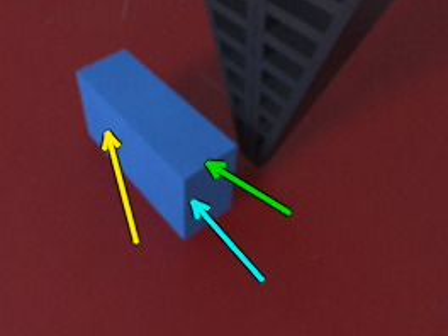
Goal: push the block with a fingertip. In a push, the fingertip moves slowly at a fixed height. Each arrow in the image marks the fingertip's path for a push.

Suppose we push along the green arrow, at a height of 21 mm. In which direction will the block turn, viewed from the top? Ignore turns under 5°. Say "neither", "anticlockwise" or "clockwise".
neither

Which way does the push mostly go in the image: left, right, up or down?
left
